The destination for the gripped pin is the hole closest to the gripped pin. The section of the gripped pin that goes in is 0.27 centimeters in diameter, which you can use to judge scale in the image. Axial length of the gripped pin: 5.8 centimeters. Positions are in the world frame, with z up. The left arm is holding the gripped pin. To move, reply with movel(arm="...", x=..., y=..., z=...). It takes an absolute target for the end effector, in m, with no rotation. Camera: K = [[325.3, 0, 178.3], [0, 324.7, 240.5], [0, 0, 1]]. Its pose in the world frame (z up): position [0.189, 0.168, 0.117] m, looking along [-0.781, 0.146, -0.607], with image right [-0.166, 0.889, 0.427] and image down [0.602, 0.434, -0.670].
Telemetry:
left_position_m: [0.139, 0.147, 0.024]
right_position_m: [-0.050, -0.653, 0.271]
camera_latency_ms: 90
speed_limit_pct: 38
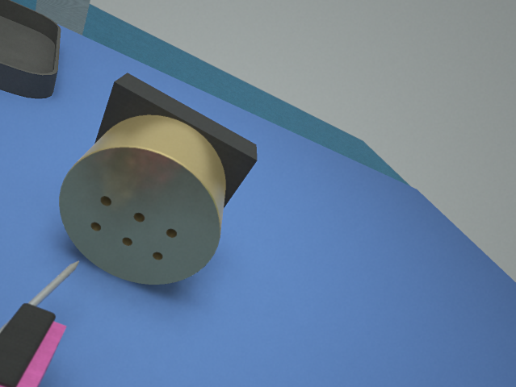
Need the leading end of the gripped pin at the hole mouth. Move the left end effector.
movel(arm="left", x=0.118, y=0.145, z=0.024)
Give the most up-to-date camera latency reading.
90 ms
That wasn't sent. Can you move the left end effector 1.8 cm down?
movel(arm="left", x=0.139, y=0.147, z=0.006)
